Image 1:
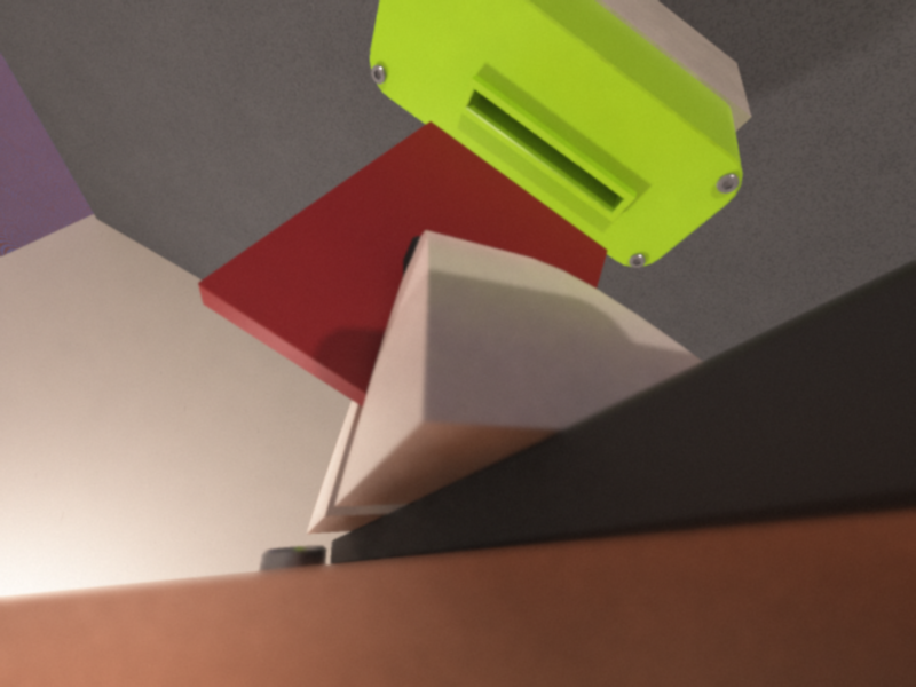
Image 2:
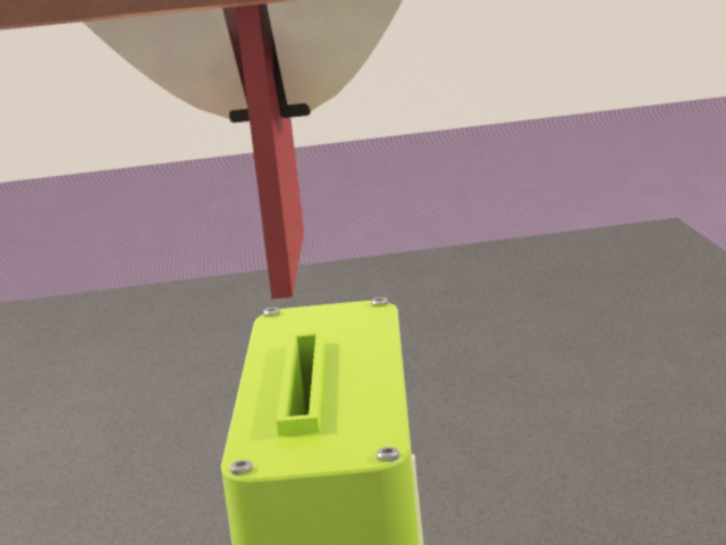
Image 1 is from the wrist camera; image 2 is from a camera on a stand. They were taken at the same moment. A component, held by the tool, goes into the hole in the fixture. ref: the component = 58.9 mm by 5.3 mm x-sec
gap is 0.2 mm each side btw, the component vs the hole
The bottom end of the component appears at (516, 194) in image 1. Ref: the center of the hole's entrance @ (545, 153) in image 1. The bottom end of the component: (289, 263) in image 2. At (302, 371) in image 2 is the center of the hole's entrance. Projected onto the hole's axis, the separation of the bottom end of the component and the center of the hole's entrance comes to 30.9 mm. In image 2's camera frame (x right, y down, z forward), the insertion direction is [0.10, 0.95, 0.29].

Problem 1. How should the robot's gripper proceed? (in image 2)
It's lined up and straight, so push it straight in.
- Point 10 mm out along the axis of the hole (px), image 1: (537, 165)
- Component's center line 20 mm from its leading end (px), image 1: (491, 229)
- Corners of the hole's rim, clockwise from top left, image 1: (474, 89), (624, 199), (611, 212), (466, 107)
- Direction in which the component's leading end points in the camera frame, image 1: [0.40, -0.68, 0.62]
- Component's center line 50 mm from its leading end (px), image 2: (266, 76)
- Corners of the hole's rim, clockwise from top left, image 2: (296, 335), (315, 333), (308, 414), (286, 416)
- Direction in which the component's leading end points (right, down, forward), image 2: [0.10, 0.95, 0.29]
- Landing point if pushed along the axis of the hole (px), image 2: (302, 371)
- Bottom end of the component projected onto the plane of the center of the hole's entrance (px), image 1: (545, 153)
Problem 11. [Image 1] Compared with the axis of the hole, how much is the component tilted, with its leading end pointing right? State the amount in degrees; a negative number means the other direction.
-0.1
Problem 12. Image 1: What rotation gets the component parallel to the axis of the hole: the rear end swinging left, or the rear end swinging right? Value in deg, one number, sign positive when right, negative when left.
-0.1
